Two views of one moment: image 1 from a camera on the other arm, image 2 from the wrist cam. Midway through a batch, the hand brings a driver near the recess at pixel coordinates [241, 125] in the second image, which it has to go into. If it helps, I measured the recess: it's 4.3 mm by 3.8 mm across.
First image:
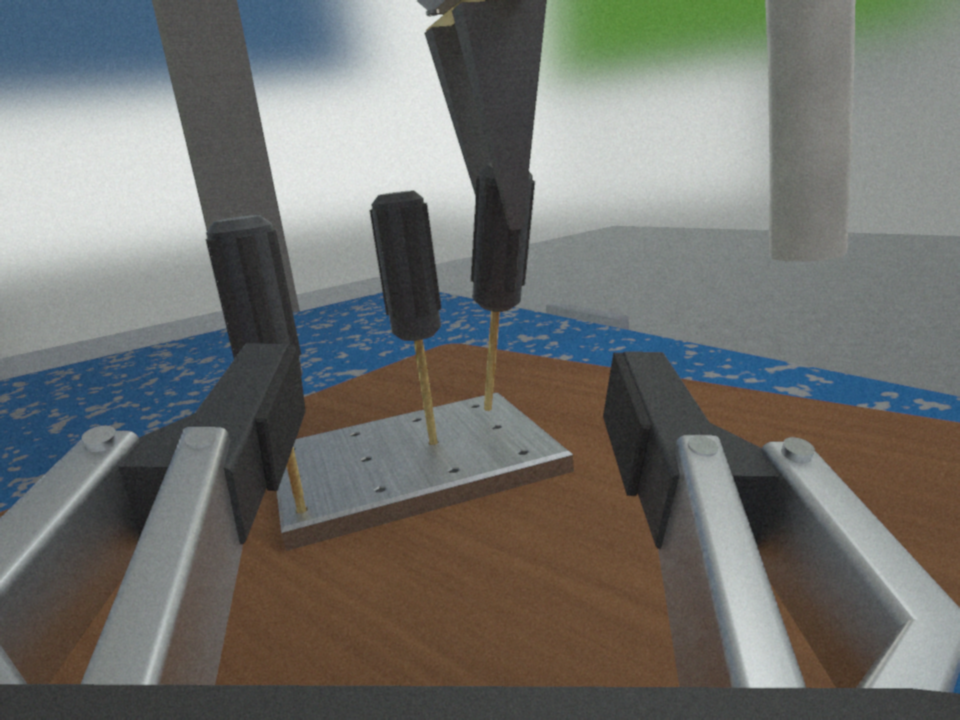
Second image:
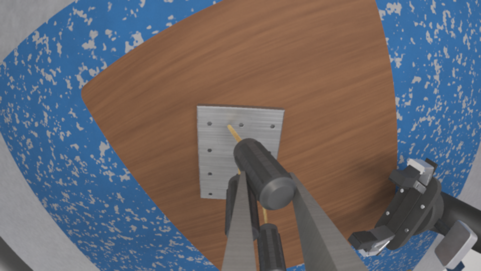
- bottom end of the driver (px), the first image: (487, 409)
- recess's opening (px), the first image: (496, 427)
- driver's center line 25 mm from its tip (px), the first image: (491, 360)
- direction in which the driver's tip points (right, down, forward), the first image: [-0.06, 0.87, 0.49]
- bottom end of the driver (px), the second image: (229, 126)
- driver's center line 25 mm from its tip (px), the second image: (236, 136)
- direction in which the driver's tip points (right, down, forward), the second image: [-0.26, -0.37, 0.89]
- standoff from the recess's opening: 4 mm
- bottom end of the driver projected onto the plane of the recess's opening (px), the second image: (229, 124)
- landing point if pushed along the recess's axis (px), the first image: (488, 418)
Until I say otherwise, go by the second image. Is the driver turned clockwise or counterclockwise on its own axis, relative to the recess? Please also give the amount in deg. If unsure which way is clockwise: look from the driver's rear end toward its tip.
Unclear from this view: probably between 31° clockwise and 22° counterclockwise. A closer look or another angle would help.
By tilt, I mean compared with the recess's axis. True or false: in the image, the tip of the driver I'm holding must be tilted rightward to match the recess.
True
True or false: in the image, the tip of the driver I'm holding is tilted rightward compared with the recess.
False
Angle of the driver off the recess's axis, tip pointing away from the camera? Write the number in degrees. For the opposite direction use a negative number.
5
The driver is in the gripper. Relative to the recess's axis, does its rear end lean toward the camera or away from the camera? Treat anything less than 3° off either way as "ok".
toward
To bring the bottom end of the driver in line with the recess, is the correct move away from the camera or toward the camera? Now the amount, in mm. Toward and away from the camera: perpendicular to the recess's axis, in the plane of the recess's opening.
away, 1 mm
